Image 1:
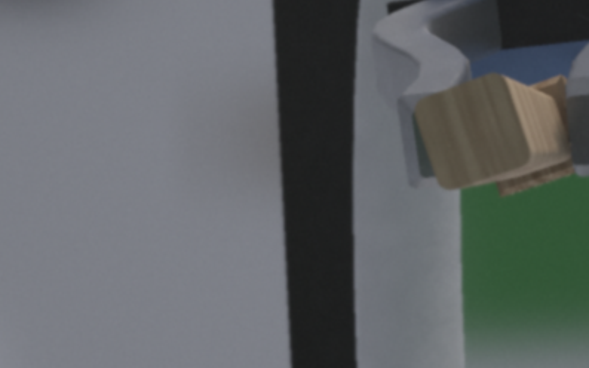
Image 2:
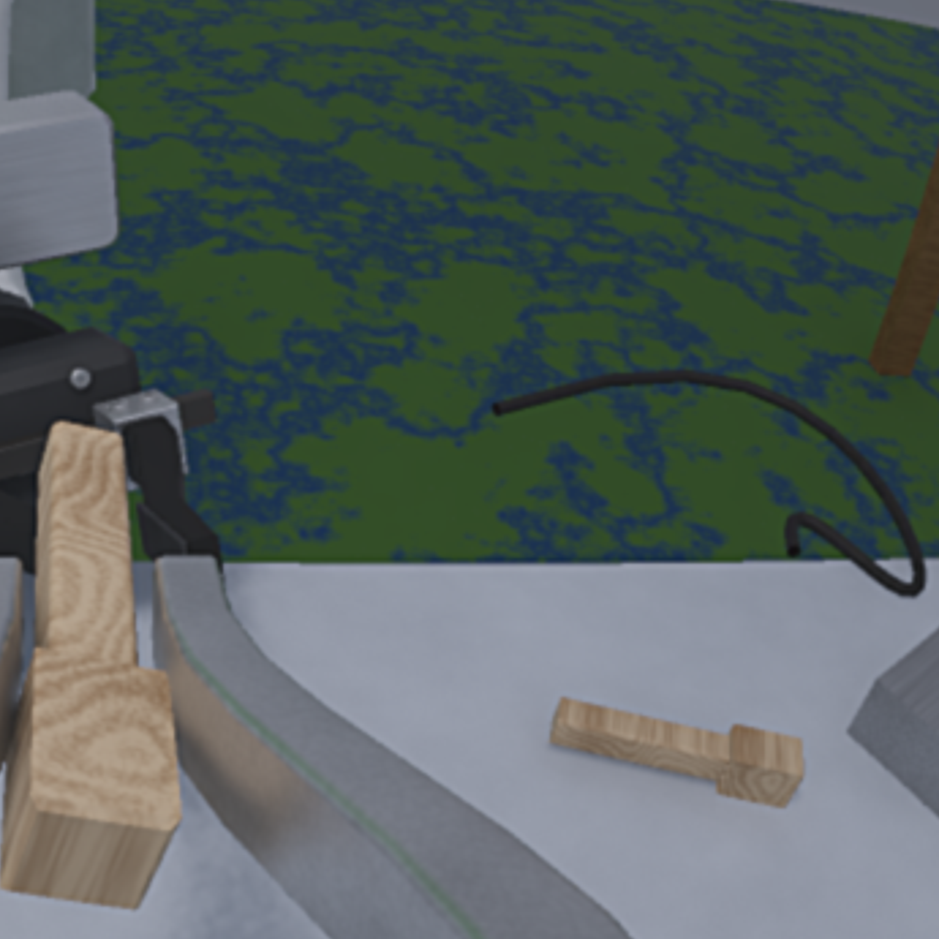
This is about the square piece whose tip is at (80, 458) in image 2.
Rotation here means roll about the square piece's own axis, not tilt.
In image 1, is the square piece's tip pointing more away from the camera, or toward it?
Toward

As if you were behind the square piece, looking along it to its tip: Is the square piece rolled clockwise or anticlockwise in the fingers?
Clockwise

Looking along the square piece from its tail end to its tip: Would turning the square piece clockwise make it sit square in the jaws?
No

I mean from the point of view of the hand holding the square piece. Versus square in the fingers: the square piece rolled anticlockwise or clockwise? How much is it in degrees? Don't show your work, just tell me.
14° clockwise
